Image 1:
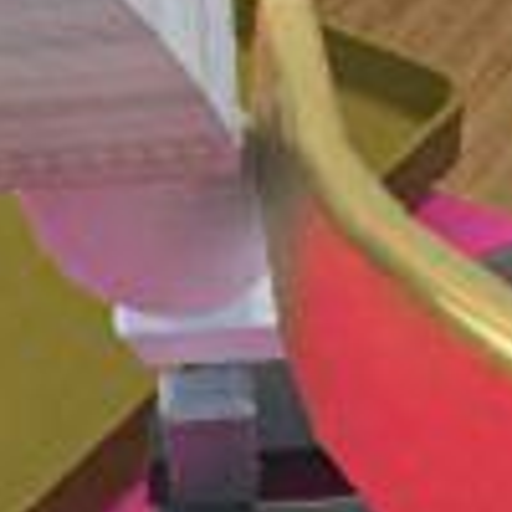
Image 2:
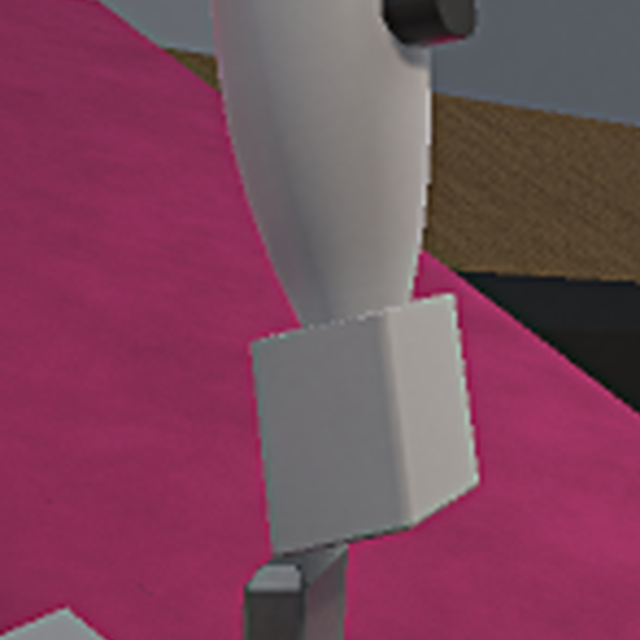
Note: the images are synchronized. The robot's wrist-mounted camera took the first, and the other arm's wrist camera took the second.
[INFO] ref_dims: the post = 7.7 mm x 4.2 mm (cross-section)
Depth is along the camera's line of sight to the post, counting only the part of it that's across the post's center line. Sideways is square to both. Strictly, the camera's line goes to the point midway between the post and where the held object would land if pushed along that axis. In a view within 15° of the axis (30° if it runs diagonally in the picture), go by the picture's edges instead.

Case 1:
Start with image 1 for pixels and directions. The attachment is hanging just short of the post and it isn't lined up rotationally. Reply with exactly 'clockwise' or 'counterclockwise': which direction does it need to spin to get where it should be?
counterclockwise
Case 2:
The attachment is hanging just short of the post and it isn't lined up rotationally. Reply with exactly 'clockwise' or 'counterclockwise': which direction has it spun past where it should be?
clockwise
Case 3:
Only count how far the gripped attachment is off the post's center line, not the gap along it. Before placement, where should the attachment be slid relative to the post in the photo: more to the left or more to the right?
It should be slid more to the left.
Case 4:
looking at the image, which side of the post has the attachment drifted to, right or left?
right
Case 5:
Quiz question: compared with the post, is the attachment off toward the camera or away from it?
Away from it
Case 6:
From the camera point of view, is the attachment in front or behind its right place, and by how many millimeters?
Behind, 5.9 mm
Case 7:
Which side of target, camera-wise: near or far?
Far.
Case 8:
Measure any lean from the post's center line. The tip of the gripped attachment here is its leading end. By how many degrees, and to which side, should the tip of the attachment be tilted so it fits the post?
6° to the left
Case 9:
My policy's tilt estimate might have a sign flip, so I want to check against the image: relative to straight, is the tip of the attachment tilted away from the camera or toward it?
The tip is tilted away from the camera.
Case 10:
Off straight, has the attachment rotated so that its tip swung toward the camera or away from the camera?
Away from the camera
